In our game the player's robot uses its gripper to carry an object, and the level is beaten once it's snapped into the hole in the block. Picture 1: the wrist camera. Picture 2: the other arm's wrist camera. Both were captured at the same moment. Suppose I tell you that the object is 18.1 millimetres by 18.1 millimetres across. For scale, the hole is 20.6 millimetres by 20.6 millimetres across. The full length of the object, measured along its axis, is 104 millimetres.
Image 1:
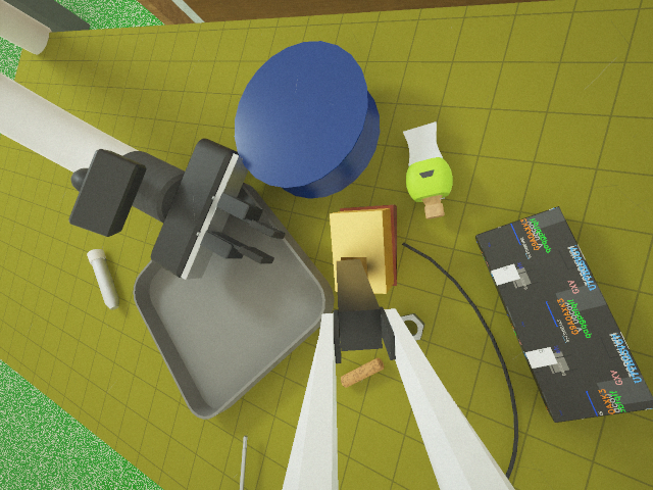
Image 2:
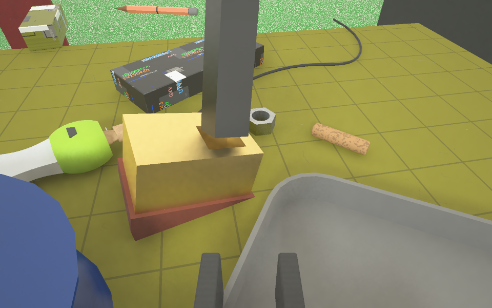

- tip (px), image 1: x=348, y=271
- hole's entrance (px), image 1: x=354, y=270
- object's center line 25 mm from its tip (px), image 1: x=350, y=280
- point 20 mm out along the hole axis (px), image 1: x=345, y=277
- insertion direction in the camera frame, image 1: [0.38, -0.16, 0.91]
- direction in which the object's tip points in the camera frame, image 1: [0.02, -0.16, 0.99]
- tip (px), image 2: x=224, y=133
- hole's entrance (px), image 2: x=220, y=136
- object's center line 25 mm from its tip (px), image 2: x=227, y=82
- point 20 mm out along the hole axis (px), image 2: x=228, y=102
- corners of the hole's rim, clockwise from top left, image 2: x=195, y=126, x=230, y=124, x=246, y=146, x=208, y=149
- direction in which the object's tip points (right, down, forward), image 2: [-0.08, 0.96, 0.27]
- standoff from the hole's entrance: 4.0 mm
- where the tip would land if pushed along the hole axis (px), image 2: x=222, y=139
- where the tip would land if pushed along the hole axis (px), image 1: x=350, y=270
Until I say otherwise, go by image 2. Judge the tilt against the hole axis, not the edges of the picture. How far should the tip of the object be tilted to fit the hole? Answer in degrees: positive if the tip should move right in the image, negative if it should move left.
-9°
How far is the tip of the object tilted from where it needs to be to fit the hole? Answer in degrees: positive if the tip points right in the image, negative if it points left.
+9°
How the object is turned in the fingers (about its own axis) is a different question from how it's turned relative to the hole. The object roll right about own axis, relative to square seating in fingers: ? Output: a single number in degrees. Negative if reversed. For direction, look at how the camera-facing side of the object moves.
0
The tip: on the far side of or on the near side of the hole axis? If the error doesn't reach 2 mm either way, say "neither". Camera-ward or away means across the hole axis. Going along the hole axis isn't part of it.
near side
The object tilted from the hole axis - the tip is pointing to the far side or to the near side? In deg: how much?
near side, 19°
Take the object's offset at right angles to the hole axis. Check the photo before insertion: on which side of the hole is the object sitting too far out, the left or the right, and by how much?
The right, 1.4 mm
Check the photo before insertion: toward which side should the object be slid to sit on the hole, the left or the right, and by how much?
The left, 1.4 mm
